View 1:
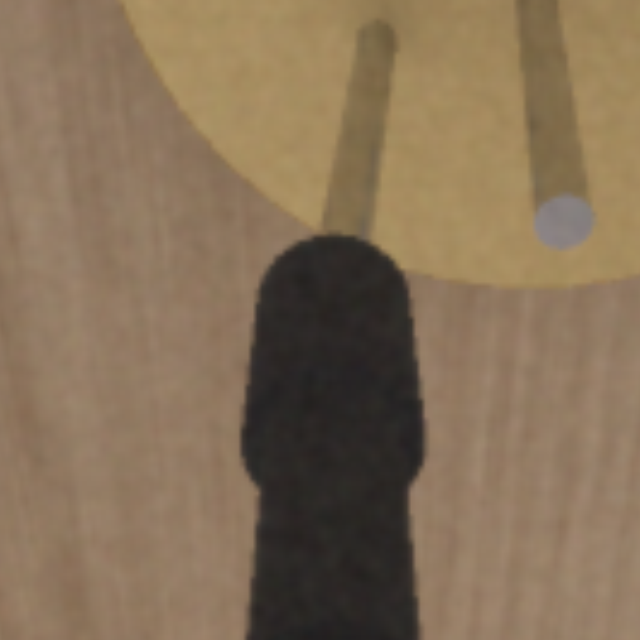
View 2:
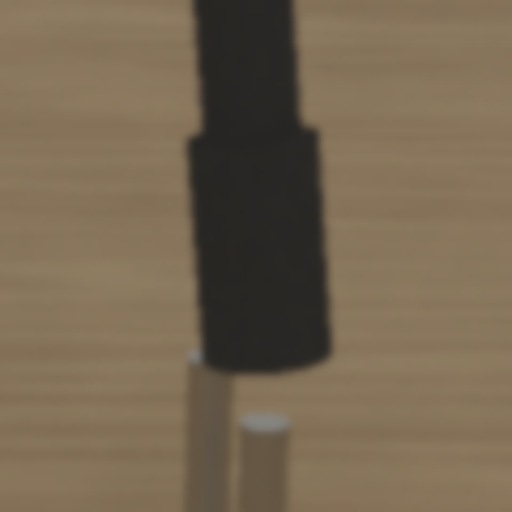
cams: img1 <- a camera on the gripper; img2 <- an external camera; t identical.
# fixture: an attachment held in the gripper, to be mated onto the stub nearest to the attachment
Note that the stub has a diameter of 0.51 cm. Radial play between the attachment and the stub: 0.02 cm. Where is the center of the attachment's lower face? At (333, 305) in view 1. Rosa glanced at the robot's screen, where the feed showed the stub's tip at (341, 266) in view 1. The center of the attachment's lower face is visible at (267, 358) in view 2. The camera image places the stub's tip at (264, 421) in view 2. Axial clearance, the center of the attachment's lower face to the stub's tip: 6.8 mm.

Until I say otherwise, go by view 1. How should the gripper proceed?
Swing the attachment's rear end 4° to the left and 6° away from the viewer, pivoting on its leading end. Then push it straight on.
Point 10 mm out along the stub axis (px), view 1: (331, 325)
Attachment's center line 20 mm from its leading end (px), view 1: (333, 427)
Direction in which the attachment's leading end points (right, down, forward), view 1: [0.00, -0.57, 0.82]
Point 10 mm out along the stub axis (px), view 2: (267, 327)
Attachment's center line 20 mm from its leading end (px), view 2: (253, 161)
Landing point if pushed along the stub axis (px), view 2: (265, 422)
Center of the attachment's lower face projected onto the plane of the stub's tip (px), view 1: (339, 266)
